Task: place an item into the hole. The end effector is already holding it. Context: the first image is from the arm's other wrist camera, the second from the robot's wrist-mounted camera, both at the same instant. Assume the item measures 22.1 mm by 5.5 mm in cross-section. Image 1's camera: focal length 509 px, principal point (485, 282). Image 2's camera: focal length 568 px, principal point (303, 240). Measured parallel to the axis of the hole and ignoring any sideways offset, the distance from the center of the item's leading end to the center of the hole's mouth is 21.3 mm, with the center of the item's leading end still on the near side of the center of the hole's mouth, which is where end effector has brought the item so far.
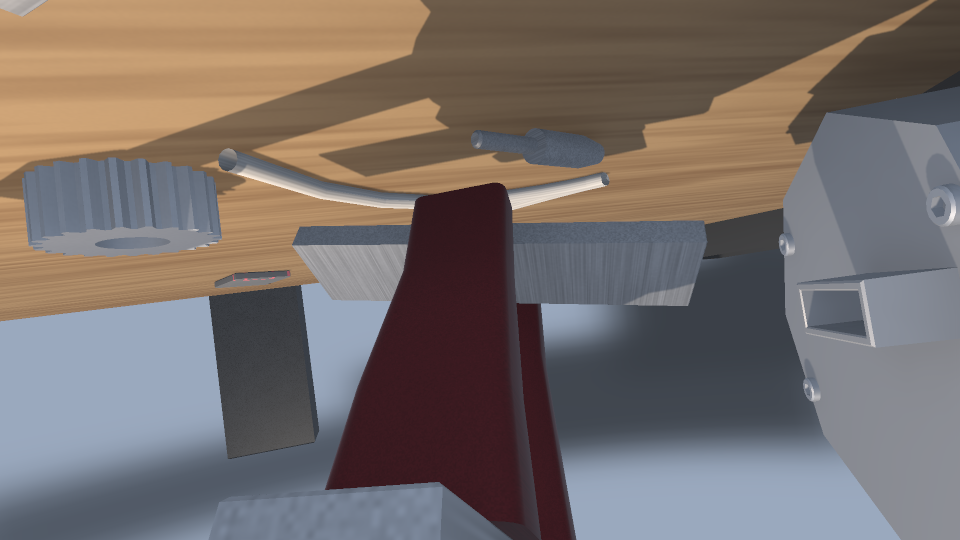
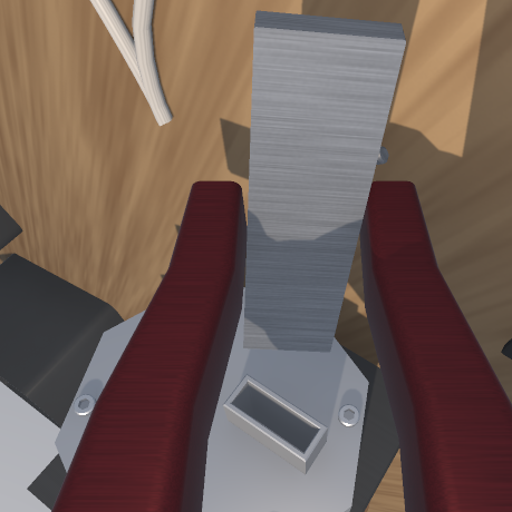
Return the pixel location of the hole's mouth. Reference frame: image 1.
(828, 310)
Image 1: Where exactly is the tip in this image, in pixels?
(695, 266)
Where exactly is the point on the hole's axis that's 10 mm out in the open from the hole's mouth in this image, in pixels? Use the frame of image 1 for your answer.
(771, 317)
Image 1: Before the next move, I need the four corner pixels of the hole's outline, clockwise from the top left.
(799, 290), (857, 290), (865, 336), (806, 326)
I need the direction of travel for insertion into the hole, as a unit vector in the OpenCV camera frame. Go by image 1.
[0.97, -0.15, -0.21]
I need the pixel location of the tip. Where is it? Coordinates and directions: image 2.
(287, 341)
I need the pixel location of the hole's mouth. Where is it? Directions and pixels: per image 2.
(274, 415)
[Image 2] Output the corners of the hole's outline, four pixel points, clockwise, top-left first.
(247, 380), (319, 428), (303, 452), (231, 402)
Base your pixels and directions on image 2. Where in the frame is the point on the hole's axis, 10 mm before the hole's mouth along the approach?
(273, 402)
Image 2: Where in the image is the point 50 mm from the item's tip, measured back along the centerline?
(306, 200)
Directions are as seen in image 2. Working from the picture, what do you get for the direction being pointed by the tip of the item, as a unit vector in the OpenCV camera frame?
[-0.10, 0.68, 0.73]
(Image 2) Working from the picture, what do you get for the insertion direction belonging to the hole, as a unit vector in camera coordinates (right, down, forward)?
[0.00, 0.58, 0.81]
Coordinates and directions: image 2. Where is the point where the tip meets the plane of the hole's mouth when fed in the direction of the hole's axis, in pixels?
(288, 373)
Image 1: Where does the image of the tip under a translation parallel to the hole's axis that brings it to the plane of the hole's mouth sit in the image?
(809, 249)
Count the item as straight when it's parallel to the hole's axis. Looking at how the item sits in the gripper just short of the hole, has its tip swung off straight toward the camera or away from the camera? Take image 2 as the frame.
Its tip has swung 7° toward the camera.
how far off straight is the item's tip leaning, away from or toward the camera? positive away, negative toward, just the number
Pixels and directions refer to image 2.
-7°
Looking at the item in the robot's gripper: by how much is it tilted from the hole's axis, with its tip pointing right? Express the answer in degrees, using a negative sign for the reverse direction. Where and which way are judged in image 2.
-6
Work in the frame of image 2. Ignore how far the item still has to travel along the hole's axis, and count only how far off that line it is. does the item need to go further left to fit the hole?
yes
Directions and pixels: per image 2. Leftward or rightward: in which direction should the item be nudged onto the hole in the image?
Leftward
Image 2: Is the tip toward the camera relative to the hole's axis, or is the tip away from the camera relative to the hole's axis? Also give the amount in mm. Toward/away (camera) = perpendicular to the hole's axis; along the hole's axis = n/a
away, 11.6 mm
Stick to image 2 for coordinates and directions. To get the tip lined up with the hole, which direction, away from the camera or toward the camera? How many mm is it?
toward, 11.6 mm
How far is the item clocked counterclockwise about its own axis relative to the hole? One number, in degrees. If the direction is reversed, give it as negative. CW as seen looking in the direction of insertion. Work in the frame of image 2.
34
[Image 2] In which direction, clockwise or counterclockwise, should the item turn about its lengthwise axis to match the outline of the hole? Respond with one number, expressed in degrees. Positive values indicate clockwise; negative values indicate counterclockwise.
34
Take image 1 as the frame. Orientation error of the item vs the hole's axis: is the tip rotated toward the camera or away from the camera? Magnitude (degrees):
away, 1°
